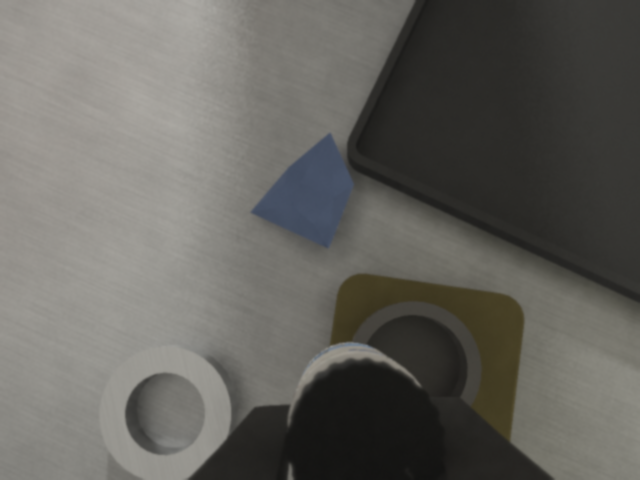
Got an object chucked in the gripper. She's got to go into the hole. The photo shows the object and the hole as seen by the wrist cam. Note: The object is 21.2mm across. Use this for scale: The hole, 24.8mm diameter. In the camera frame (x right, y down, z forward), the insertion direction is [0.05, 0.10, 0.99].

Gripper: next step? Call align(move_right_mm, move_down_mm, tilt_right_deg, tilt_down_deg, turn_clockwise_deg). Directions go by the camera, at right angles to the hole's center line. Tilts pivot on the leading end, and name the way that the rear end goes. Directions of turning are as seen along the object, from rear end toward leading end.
align(14.8, -3.8, -2, 0, 0)

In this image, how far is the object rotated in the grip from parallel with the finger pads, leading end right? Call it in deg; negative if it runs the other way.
-2
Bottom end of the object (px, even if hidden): (350, 393)
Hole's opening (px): (414, 368)
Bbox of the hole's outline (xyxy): [360, 314, 467, 422]
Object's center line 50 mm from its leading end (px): (362, 434)
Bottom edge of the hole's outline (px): (414, 422)
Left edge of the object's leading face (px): (308, 393)
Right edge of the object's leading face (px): (391, 393)
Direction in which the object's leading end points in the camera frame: [0.01, 0.11, 0.99]
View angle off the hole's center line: 7°

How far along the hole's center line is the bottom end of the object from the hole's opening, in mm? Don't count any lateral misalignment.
Hard to tell when looking along the axis: roughly 5 to 22 mm. A look from the side would help.
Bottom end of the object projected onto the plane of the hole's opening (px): (350, 384)
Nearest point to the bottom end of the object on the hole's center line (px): (422, 375)
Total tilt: 2°
